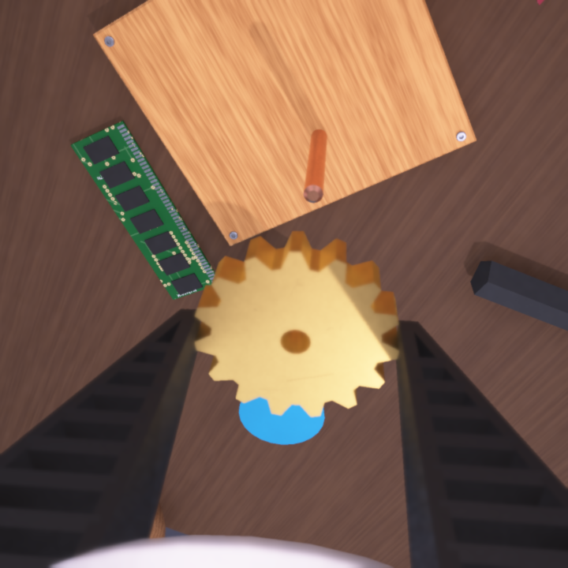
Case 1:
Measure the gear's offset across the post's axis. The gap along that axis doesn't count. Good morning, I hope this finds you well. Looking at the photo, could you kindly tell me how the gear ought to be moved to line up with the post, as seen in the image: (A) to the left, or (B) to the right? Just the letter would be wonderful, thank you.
B

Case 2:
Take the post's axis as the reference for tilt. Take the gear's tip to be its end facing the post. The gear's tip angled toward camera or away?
away

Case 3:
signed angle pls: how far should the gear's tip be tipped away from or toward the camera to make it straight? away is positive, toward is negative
-2.0°

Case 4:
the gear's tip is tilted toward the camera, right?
no
